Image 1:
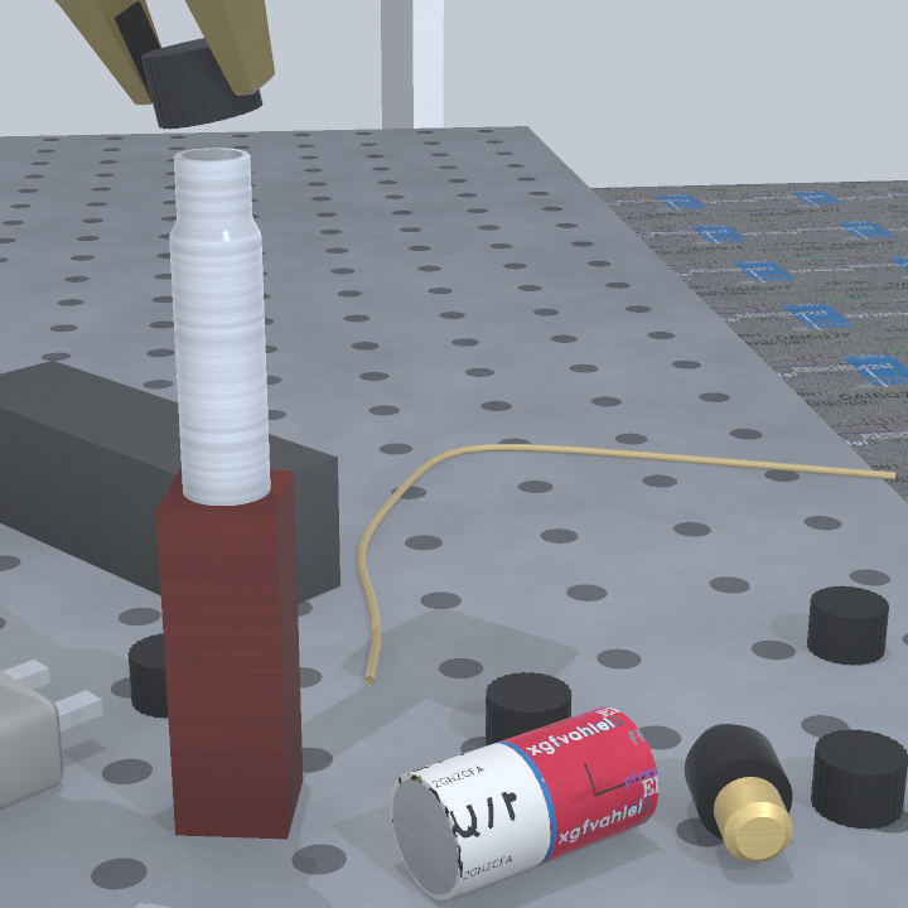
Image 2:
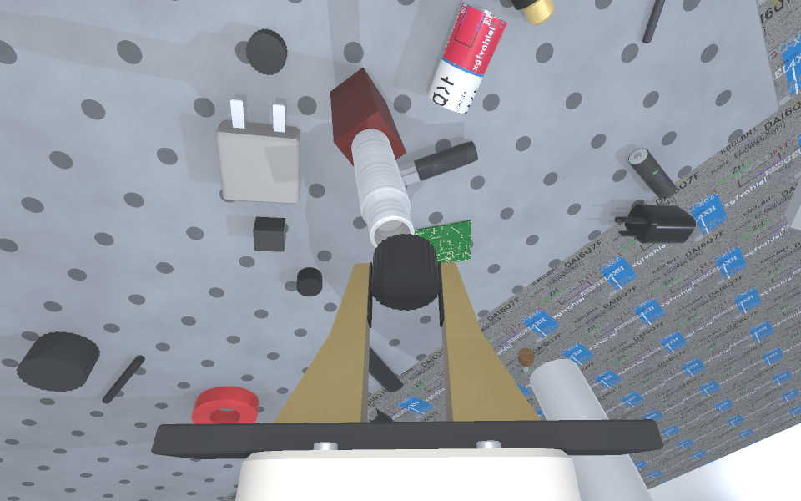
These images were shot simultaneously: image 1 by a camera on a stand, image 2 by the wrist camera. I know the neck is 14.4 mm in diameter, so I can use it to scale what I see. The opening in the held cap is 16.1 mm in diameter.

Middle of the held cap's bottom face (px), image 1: [210, 115]
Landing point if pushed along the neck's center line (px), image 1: [212, 158]

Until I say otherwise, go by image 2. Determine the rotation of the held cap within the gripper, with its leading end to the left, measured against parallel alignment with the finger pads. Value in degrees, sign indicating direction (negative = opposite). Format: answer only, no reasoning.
0
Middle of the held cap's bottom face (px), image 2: [405, 257]
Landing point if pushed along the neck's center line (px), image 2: [400, 241]
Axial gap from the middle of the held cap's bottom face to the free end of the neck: 8.0 mm
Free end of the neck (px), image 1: [211, 154]

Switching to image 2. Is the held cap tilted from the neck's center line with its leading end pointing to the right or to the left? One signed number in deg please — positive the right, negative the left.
+10

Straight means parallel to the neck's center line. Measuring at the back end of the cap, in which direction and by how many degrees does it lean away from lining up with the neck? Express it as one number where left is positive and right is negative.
+10°
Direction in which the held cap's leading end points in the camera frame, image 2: [-0.01, -0.71, 0.71]
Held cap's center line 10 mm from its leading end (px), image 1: [198, 62]

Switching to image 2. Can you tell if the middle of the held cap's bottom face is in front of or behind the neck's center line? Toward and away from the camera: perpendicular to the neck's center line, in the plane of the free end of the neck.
Behind

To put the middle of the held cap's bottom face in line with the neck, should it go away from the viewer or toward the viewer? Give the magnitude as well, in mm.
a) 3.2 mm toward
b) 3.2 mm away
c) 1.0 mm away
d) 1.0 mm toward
a
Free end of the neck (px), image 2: [392, 235]

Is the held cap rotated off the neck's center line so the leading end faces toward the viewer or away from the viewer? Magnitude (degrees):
5° toward

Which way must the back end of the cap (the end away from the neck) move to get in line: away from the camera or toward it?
Toward it
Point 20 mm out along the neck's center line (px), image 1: [207, 47]
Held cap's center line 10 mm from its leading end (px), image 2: [405, 281]
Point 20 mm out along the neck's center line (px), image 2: [402, 277]

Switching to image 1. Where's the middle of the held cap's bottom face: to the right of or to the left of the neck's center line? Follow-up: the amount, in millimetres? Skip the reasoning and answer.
0.1 mm right
